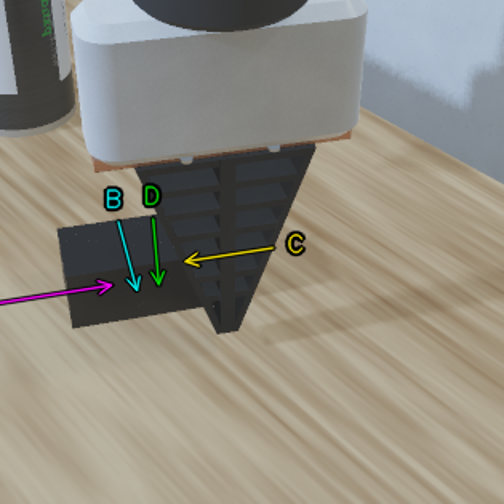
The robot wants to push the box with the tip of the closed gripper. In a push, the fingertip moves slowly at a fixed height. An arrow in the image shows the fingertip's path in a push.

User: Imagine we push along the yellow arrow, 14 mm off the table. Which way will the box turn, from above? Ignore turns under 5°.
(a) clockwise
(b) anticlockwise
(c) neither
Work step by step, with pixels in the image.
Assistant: The push goes from [273, 247] to [185, 261].
In the image, it goes mostly left.
The center of mass is at [144, 265].
The push's line passes through the center of mass.
Pushing left, through the center of mass, slides it with almost no turn.
Answer: c
